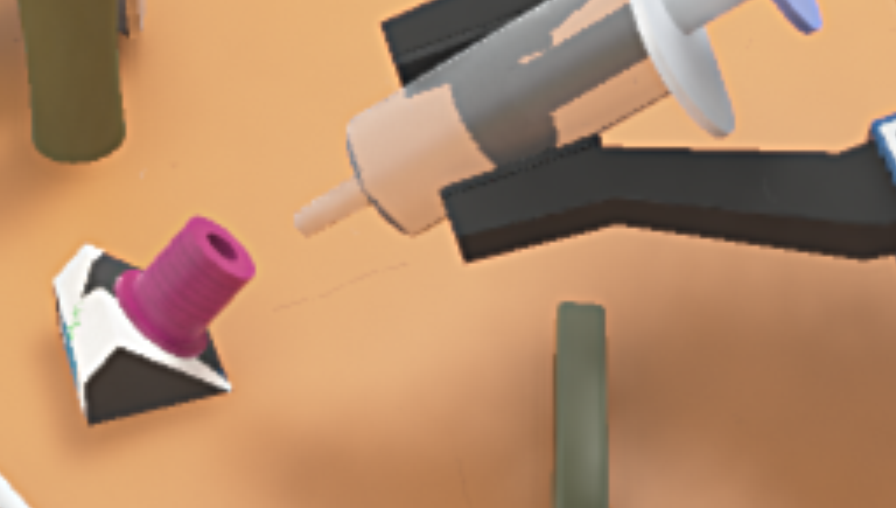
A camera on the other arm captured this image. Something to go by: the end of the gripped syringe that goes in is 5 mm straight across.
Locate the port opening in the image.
[222, 247]

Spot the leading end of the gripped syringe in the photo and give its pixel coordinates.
[302, 225]

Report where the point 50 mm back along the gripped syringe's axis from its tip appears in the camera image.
[589, 58]

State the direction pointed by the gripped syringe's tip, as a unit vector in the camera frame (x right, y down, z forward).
[-0.78, 0.49, 0.38]

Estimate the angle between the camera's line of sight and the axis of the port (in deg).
68.2°

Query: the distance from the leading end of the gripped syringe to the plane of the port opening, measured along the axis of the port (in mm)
12.5 mm

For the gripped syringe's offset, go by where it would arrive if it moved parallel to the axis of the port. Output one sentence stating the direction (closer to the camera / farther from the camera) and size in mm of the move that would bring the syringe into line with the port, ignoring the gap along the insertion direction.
Move it 4.3 mm farther from the camera.

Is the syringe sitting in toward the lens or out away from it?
in

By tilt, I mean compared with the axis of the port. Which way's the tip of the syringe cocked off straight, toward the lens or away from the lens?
Away

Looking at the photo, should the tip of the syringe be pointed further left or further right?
It should be pointed further right.

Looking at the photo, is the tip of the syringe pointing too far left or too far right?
It's pointing too far left.

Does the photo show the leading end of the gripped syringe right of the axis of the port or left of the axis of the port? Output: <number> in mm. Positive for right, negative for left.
6.4

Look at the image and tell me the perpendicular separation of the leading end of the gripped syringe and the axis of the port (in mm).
7.7 mm
